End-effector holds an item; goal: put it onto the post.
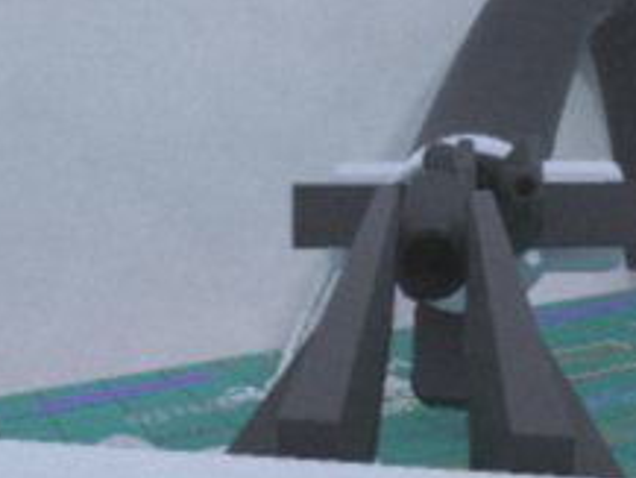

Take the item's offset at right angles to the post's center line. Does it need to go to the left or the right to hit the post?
right
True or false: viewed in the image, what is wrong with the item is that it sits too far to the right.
False
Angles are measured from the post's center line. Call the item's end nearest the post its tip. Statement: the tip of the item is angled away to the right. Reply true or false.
true
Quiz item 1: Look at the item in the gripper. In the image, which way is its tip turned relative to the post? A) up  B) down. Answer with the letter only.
A
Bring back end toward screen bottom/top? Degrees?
Toward screen top, 6°
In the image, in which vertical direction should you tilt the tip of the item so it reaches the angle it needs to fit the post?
Down
